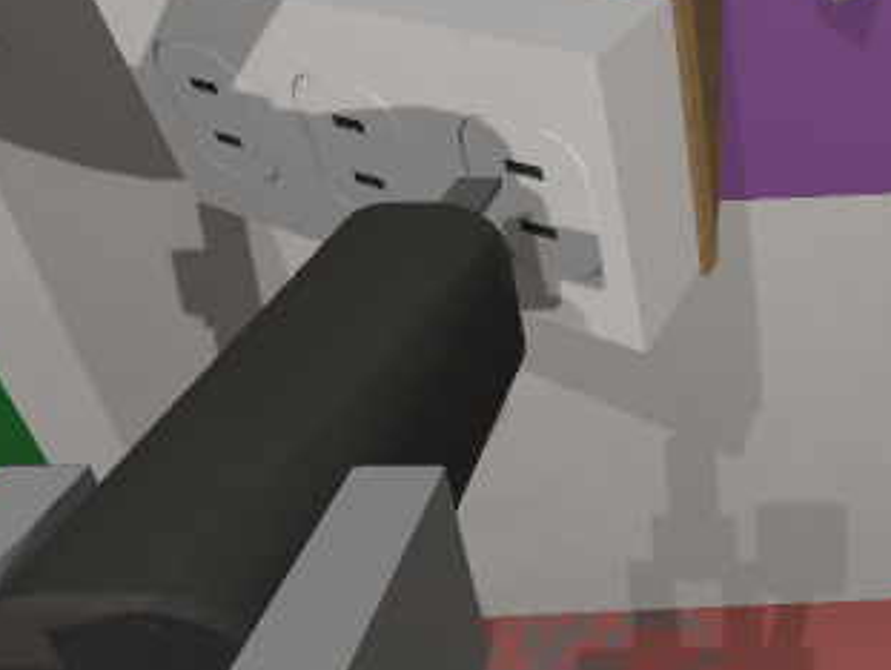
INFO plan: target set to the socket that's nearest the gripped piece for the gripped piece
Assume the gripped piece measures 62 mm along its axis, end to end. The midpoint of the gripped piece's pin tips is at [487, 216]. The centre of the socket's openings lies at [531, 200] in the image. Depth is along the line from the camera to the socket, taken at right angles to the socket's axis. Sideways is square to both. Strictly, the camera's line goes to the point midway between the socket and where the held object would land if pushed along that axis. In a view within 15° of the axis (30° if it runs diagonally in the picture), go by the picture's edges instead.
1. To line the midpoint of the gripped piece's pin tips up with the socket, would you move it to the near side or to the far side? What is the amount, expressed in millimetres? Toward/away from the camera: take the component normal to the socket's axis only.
2.8 mm to the far side

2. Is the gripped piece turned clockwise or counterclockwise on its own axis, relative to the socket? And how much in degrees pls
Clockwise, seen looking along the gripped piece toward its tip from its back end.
0 deg

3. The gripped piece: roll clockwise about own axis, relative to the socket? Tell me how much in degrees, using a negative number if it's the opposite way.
0

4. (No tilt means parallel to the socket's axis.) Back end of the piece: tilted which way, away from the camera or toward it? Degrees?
Toward the camera, 19°

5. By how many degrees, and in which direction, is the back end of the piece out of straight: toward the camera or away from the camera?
19°, toward the camera

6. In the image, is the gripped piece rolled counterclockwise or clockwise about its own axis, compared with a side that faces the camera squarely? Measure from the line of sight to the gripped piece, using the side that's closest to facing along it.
Counterclockwise
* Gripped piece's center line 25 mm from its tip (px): [406, 342]
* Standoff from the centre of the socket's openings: 8.7 mm
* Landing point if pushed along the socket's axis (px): [525, 180]
